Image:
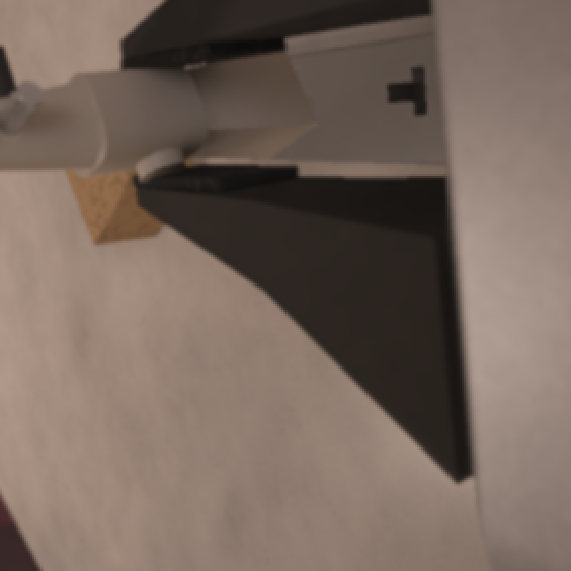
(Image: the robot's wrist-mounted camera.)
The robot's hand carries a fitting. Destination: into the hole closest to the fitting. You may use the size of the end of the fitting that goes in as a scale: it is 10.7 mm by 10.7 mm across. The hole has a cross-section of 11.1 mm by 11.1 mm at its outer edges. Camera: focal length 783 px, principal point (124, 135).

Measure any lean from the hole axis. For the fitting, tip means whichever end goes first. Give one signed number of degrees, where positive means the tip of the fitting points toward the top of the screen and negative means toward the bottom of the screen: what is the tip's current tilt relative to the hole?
2.3

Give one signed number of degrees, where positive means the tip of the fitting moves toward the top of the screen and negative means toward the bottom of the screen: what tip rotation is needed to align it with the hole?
-2.3

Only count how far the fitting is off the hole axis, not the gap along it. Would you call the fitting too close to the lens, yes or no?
No

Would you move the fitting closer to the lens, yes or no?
Yes

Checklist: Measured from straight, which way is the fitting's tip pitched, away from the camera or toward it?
The tip is pitched 3.4° away from the camera.

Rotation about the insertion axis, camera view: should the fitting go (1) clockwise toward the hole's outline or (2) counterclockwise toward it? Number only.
1

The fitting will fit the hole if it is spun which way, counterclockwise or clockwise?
clockwise

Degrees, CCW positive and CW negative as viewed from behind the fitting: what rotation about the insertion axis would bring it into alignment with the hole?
-24.9°
